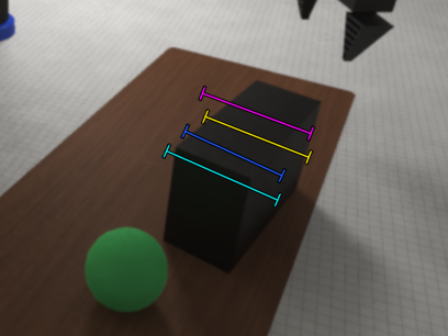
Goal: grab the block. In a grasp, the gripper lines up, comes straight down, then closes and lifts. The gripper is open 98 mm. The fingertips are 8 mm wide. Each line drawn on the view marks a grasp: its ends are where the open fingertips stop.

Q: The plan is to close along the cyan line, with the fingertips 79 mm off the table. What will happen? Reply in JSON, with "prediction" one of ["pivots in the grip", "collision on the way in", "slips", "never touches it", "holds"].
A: {"prediction": "pivots in the grip"}
